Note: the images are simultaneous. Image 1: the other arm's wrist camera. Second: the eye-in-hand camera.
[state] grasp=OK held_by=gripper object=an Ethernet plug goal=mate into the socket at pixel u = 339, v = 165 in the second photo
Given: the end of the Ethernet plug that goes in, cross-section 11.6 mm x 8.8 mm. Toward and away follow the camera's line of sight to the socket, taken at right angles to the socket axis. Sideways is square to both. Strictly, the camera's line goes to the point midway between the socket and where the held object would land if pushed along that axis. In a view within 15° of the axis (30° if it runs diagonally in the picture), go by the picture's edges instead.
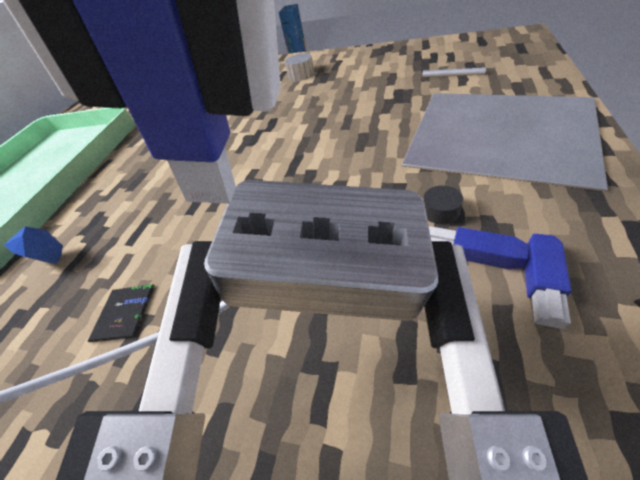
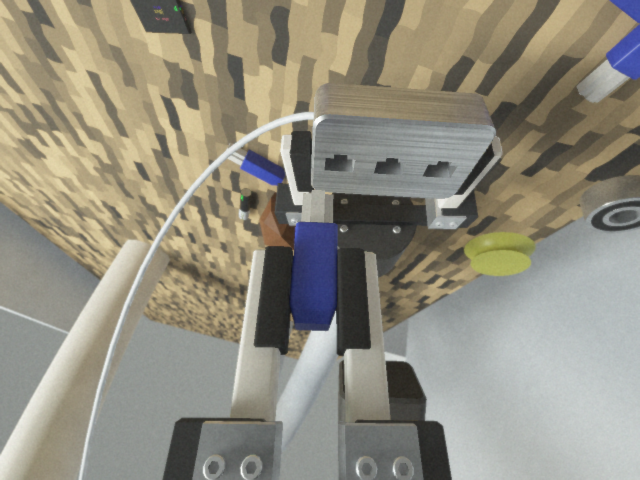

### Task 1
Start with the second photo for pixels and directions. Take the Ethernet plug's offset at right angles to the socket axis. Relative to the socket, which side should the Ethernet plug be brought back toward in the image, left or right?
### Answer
Right
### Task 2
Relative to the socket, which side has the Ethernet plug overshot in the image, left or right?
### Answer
Left
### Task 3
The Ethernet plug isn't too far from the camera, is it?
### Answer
Yes, it is.
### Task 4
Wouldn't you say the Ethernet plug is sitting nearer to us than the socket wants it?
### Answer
No
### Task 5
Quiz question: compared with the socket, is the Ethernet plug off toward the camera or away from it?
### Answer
Away from it
